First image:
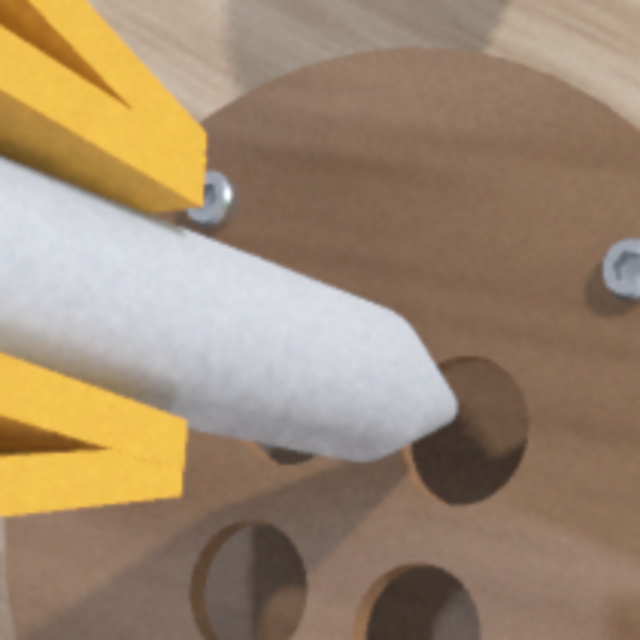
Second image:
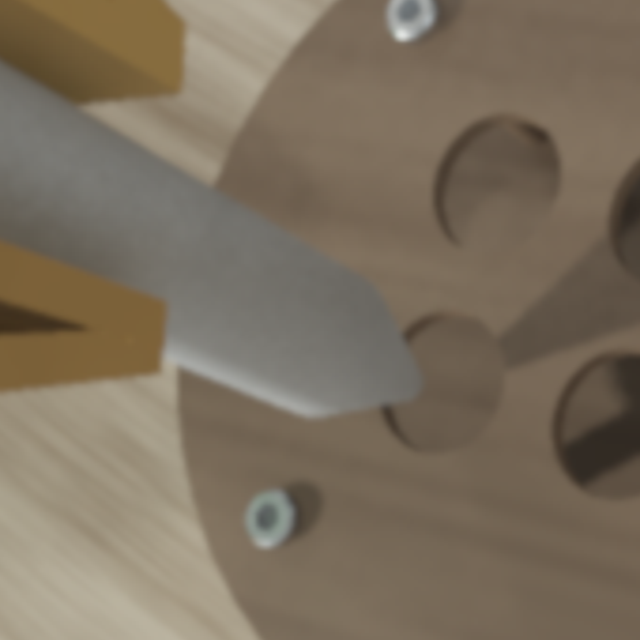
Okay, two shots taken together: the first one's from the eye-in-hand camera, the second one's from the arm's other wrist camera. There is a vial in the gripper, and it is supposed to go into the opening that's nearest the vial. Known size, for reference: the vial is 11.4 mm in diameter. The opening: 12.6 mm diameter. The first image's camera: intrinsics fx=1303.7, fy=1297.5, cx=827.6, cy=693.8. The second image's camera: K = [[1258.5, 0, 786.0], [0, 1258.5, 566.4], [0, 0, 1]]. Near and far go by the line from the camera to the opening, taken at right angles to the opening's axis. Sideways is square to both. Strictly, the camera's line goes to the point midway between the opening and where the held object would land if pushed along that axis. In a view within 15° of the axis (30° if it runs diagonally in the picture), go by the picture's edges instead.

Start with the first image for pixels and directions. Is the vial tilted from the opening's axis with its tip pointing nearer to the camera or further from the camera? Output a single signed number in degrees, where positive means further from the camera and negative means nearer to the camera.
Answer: 2
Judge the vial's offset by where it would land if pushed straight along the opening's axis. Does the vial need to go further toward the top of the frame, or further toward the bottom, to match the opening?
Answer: Further toward the bottom
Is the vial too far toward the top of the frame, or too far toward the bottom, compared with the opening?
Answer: Too far toward the top
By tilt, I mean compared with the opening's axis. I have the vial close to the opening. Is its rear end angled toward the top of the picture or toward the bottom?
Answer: Bottom
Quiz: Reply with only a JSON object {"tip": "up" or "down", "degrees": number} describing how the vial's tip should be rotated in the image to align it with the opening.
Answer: {"tip": "down", "degrees": 3}
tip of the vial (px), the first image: (441, 407)
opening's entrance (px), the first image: (461, 430)
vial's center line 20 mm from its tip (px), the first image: (268, 356)
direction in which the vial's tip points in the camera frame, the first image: [0.29, -0.04, 0.96]
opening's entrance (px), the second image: (440, 381)
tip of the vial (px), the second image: (408, 383)
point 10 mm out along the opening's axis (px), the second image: (368, 350)
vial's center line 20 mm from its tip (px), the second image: (232, 296)
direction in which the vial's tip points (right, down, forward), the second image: [0.32, 0.16, 0.93]
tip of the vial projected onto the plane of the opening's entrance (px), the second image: (434, 394)
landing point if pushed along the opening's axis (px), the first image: (467, 417)
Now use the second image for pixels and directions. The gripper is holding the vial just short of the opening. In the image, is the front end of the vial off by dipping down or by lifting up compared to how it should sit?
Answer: down
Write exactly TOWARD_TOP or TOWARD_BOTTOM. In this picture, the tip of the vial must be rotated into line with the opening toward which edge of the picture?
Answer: TOWARD_TOP
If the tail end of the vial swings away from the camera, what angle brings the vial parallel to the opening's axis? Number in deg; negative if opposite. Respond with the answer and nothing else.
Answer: -2
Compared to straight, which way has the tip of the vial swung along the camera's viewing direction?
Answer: Toward the camera
